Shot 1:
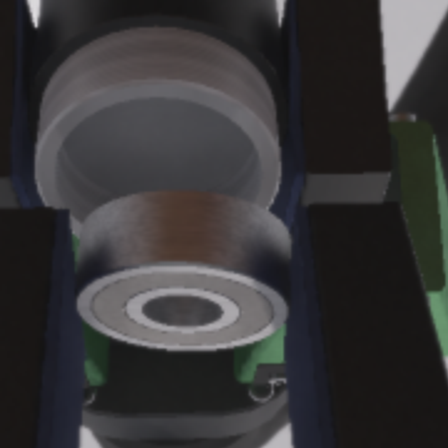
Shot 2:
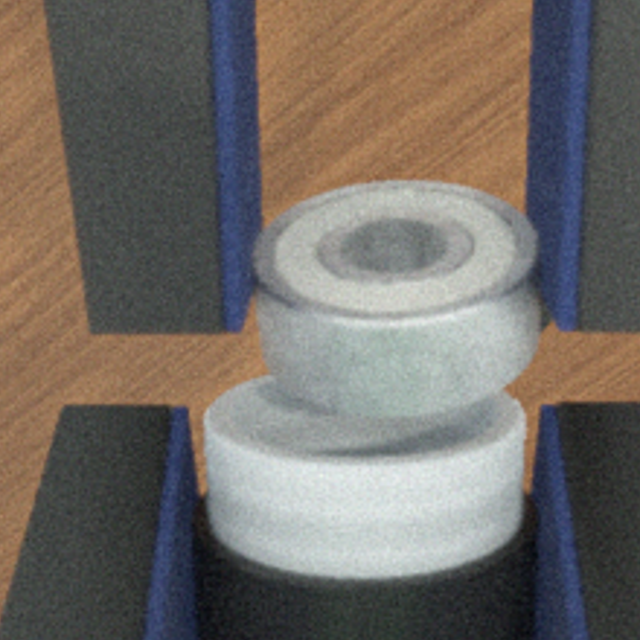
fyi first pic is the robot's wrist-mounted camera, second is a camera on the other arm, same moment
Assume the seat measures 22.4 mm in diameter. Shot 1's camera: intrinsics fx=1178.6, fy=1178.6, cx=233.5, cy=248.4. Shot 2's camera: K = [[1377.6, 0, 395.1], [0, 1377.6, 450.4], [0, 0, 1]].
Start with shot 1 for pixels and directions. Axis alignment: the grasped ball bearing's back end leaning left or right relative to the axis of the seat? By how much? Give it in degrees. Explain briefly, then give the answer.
Leading end at [185, 241]
10 mm back along its center line: [181, 329]
If it were straight, that would be at [187, 314]
The difference has a component of 5.2 px left
At about 9.98 px/mm, that's 5.2 / 9.98 = 0.5 mm
Its back end leans asin(0.5 / 10) = 3° that way, so its leading end points right
Answer: Left, 3°

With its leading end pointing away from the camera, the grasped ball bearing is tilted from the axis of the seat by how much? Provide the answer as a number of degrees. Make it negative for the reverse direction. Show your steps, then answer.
Leading end at [185, 241]
10 mm back along its center line: [181, 329]
If it were straight, that would be at [187, 314]
The difference has a component of 18.5 px away from the camera
At about 6.38 px/mm, that's 18.5 / 6.38 = 2.9 mm
Its back end leans asin(2.9 / 10) = 17° that way, so its leading end points toward the camera
Answer: -17

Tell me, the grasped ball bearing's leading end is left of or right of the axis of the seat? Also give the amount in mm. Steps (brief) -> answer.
Leading end at [185, 241], seat at [158, 178]
Gap along the axis ≈ 7.2 mm
Pushed straight in, it lands at [184, 194]
Its miss has a component of 26.2 px right
Scale that way ≈ 9.24 px/mm
Offset = 26.2 / 9.24 = 2.8 mm
Answer: Right, 2.8 mm

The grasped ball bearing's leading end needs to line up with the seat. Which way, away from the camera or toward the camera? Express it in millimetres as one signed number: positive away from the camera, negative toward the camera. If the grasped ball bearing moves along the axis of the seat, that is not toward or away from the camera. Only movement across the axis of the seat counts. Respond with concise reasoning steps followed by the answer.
Shot 1: leading end at [185, 241], seat at [158, 178]
Shot 2: leading end at [399, 333], seat at [364, 409]
Let g be the gap along the axis, d the offset away from shot 1's camera, and s the offset to the right in shot 1
s ≈ 2.8 mm
In shot 1 it looks 6.6 mm out along the axis: 0.69 g + 0.73 d - 0.01 s = 6.6
In shot 2 it looks 6.0 mm out along the axis: 0.94 g - 0.33 d = 6.0
Solving: g = 7.2 mm, d = 2.3 mm
Answer: -2.3
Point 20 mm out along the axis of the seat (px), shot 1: [158, 321]
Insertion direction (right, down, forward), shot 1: [-0.04, -0.73, 0.68]
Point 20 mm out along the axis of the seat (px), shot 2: [363, 165]
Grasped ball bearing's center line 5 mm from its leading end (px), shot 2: [396, 279]
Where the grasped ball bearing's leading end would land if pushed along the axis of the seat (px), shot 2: [399, 418]

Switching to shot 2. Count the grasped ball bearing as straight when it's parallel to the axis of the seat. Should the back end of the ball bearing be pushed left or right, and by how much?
Right, 3°

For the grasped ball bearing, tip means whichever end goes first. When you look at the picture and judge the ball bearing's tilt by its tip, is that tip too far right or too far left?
The tip is too far right.
